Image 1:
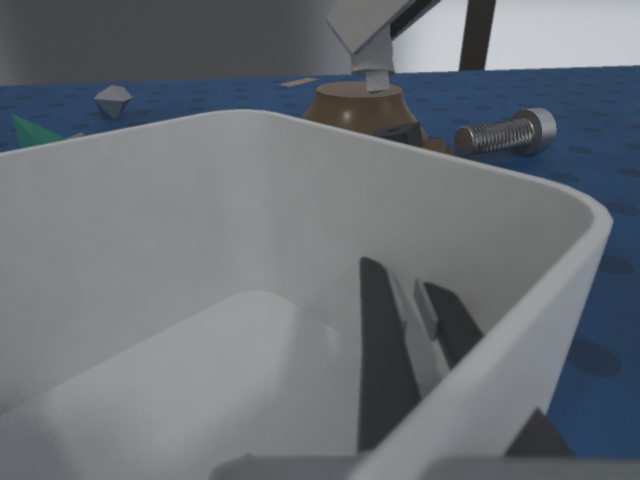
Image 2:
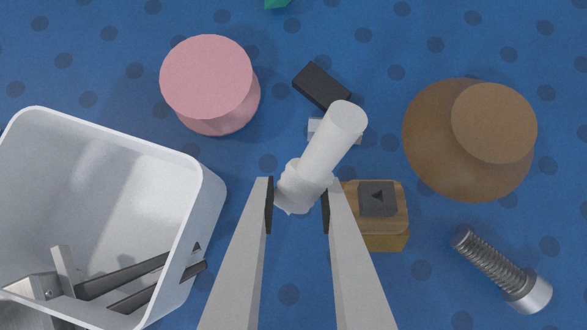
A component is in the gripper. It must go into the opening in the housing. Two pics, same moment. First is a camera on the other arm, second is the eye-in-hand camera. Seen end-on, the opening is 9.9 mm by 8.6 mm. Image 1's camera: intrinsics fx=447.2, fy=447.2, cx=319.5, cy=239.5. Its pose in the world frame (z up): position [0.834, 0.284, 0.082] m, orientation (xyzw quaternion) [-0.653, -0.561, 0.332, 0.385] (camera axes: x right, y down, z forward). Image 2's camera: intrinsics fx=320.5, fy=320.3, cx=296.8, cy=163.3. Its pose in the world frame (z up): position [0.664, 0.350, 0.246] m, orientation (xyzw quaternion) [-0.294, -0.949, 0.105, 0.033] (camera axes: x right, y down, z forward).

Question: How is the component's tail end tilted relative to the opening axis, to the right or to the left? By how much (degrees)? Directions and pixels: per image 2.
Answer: 14° right
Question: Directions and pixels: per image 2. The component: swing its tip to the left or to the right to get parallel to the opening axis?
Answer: right
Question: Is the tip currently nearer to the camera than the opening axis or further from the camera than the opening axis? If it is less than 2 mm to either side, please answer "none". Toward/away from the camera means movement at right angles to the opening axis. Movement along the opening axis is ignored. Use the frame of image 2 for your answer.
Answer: nearer
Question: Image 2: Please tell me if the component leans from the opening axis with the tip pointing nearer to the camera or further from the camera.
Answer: nearer
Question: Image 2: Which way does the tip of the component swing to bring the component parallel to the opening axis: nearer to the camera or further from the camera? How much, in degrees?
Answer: 6° further
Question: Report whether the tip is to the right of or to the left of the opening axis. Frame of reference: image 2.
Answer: left
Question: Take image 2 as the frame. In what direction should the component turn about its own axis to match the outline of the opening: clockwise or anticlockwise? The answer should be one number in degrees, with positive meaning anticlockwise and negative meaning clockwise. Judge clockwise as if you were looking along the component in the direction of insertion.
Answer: 15
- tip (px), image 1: (376, 91)
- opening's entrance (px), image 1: (392, 130)
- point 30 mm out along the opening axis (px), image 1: (382, 72)
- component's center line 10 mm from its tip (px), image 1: (373, 64)
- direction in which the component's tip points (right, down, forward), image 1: [0.13, 0.98, 0.14]
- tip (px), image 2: (286, 207)
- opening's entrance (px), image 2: (378, 195)
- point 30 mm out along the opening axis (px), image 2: (389, 177)
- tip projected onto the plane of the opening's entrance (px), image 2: (287, 221)
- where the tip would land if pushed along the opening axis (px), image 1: (389, 161)
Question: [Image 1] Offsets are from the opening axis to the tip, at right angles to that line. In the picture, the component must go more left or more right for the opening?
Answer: More right
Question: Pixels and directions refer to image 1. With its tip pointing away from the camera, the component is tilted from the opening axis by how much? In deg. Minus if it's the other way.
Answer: -15
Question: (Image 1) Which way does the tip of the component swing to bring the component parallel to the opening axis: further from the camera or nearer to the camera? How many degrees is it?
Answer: 15° further
